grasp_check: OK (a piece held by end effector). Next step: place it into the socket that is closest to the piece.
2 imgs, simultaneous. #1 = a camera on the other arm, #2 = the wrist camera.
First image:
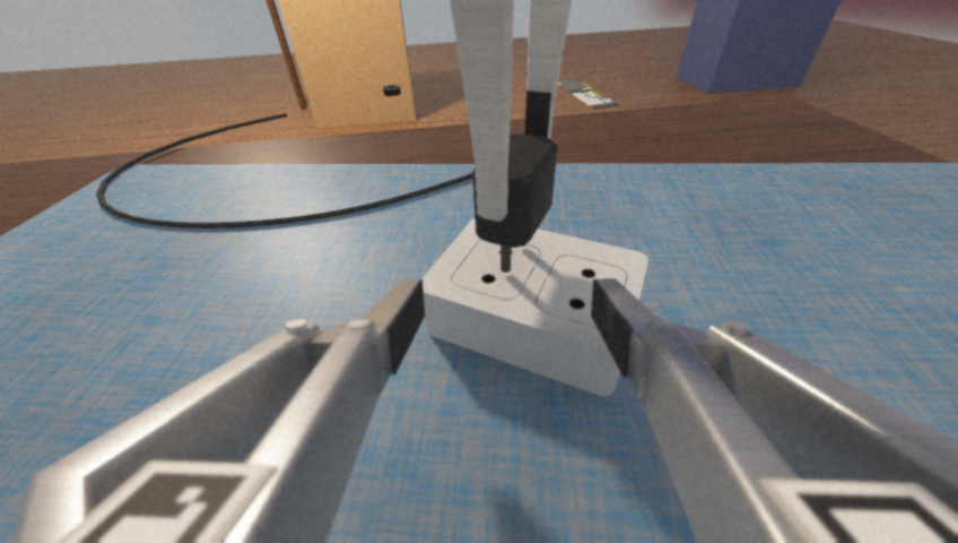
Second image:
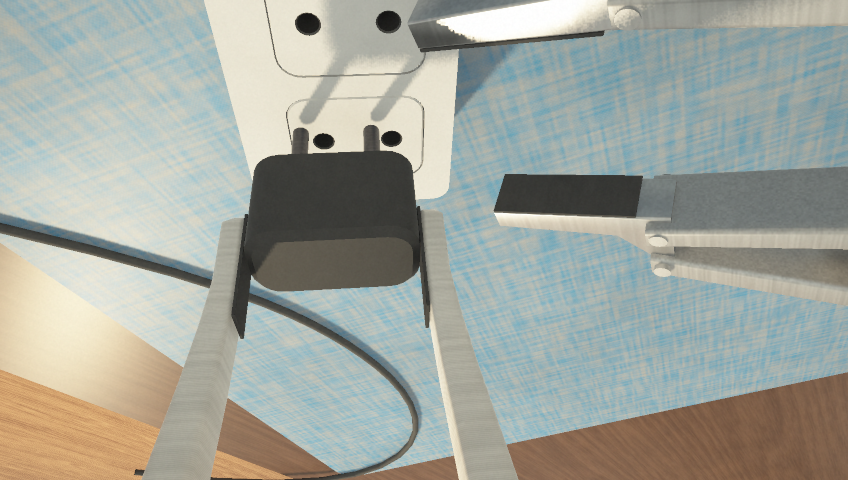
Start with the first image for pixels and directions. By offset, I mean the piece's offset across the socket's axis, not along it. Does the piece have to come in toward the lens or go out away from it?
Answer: in
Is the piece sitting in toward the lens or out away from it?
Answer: out
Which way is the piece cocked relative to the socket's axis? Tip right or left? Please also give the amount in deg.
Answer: 0 degrees
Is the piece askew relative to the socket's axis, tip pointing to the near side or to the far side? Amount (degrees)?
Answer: 0 degrees
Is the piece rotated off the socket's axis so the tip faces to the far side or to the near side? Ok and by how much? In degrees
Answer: 0 degrees
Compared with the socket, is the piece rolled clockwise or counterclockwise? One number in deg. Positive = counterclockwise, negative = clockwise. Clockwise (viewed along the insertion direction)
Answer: 0
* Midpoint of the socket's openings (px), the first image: [497, 265]
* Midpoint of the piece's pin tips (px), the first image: [514, 256]
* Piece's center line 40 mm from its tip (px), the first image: [516, 170]
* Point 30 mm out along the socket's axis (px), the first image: [497, 203]
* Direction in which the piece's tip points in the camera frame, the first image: [0.03, 0.76, 0.65]
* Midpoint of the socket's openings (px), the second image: [357, 140]
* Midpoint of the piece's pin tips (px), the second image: [336, 131]
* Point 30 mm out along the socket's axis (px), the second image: [359, 220]
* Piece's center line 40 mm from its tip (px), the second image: [334, 244]
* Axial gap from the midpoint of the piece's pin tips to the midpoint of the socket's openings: 2 mm
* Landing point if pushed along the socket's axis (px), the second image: [336, 126]
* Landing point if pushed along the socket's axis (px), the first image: [513, 260]
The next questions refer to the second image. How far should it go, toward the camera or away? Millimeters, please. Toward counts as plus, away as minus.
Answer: -5 mm
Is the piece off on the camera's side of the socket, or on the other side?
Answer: the camera's side
